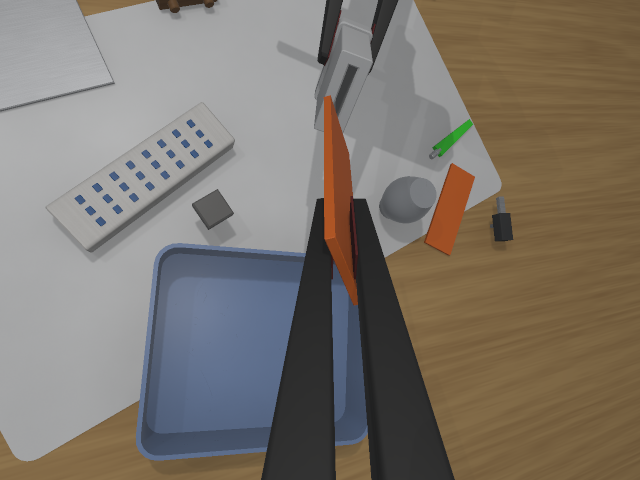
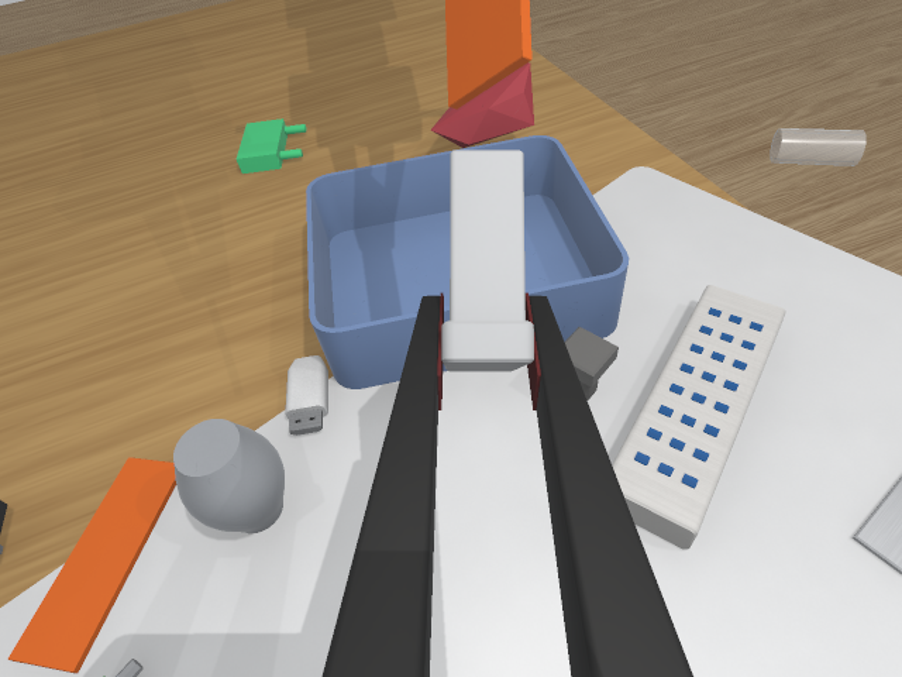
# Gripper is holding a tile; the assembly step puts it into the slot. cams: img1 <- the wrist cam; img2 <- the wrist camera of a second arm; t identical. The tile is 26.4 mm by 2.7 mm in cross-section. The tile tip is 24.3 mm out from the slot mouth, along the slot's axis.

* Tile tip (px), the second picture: (487, 85)
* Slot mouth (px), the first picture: (341, 97)
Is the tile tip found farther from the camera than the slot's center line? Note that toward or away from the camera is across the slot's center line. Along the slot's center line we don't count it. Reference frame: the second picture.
Yes
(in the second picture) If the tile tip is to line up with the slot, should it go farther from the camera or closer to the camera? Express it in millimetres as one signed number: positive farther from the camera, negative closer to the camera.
-2
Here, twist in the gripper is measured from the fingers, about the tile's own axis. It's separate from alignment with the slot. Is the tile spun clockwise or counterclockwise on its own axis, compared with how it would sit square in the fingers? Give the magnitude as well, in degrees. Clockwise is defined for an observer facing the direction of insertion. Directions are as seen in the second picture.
Counterclockwise, 18°
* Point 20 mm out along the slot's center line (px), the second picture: (482, 99)
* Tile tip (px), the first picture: (337, 126)
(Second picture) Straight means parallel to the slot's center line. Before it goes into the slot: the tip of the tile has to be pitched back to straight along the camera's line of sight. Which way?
Toward the lens
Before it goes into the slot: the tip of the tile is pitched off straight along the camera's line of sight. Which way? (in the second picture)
Away from the lens
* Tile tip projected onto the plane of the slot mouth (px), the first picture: (337, 99)
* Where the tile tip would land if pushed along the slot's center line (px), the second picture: (487, 188)
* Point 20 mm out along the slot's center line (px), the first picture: (341, 118)
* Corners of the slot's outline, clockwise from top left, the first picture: (349, 65), (357, 68), (334, 125), (326, 123)
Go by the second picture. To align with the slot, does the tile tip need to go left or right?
Left
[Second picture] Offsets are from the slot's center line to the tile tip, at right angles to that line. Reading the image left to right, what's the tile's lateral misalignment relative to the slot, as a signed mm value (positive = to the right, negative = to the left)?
+1 mm
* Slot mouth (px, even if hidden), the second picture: (482, 185)
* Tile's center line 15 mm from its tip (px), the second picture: (484, 22)
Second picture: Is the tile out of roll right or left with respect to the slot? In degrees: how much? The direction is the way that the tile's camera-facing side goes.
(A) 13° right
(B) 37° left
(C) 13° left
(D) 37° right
D
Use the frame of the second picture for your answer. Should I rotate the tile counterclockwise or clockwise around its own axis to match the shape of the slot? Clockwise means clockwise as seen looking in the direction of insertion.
Clockwise
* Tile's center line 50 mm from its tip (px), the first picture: (341, 203)
